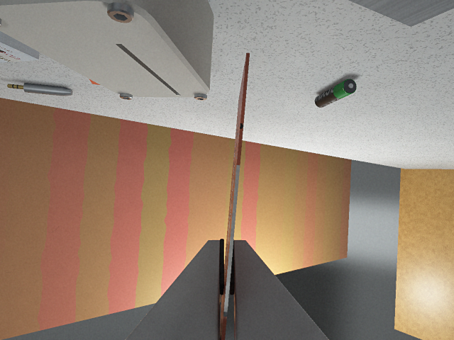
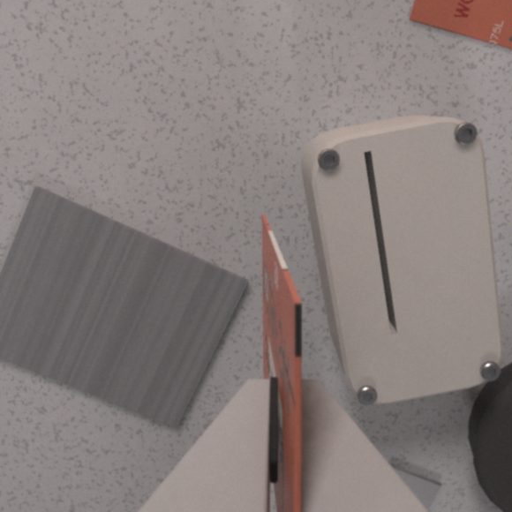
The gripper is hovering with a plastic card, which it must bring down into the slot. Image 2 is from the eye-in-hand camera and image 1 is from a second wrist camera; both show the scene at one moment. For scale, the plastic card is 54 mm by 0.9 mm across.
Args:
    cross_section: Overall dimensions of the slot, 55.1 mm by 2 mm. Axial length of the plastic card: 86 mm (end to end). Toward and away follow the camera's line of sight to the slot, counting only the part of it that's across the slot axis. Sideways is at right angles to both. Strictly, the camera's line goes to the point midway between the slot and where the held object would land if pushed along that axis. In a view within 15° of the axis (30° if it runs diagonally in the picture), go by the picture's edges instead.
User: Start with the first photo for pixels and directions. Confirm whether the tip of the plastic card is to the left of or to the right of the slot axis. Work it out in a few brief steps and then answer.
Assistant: Tip at (242, 81), slot at (155, 75)
Gap along the axis ≈ 5.9 mm
Pushed straight in, it lands at (243, 64)
Its miss has a component of 87.2 px right
Scale that way ≈ 2.74 px/mm
Offset = 87.2 / 2.74 = 31.8 mm
=> right
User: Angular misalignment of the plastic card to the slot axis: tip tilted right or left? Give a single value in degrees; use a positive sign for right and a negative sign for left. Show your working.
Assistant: Tip at (242, 81)
50 mm back along its center line: (230, 227)
If it were straight, that would be at (234, 228)
The difference has a component of 3.2 px left
At about 2.92 px/mm, that's 3.2 / 2.92 = 1.1 mm
Its tail end leans asin(1.1 / 50) = 1° that way, so its tip points right
=> 1
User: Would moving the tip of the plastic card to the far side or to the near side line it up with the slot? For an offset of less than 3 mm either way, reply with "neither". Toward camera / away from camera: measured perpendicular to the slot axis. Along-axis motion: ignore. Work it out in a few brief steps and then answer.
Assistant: The first photo: tip at (242, 81), slot at (155, 75)
The second photo: tip at (264, 309), slot at (381, 246)
Let g be the gap along the axis, d the offset away from the first photo's camera, and s the offset to the right in the first photo
s ≈ 31.8 mm
In the first photo it looks -1.9 mm out along the axis: 0.95 g + 0.3 d - 0.04 s = -1.9
In the second photo it looks -35.9 mm across the axis (right is positive): 0.77 d - 0.64 s = -35.9
Solving: g = 5.7 mm, d = -20.2 mm
=> far side
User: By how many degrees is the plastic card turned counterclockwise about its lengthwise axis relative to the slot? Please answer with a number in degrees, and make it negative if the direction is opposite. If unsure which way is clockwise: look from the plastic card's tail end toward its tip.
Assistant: -11
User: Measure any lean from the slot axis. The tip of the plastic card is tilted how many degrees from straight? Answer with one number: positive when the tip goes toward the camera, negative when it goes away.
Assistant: +3°
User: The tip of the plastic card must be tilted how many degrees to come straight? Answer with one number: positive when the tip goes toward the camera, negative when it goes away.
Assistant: -3°
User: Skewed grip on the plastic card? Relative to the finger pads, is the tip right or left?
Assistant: right
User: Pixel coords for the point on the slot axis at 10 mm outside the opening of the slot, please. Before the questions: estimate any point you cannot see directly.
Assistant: (153, 100)
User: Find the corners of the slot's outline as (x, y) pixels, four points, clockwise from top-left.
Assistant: (116, 44), (122, 44), (180, 94), (176, 94)
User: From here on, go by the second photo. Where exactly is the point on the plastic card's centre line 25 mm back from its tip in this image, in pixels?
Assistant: (269, 339)
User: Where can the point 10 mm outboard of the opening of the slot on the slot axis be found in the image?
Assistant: (389, 255)
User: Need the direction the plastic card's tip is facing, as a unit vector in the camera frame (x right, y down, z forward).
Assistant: [-0.09, -0.19, 0.98]
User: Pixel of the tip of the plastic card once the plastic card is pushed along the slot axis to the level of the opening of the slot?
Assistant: (263, 302)
